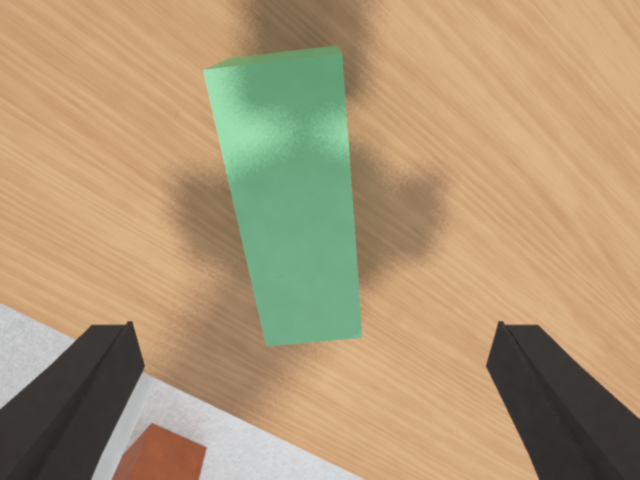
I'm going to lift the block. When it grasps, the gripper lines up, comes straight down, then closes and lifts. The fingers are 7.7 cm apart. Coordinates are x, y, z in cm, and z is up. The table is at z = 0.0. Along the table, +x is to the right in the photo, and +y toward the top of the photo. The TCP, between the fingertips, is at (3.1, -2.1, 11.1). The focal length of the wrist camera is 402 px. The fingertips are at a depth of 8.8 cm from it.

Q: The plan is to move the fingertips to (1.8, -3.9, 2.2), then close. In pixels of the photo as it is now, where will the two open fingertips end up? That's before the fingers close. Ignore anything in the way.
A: (198, 230) and (376, 230)

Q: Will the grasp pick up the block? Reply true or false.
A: true

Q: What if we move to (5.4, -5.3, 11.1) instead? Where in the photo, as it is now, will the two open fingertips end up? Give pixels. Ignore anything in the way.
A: (256, 438) and (554, 437)
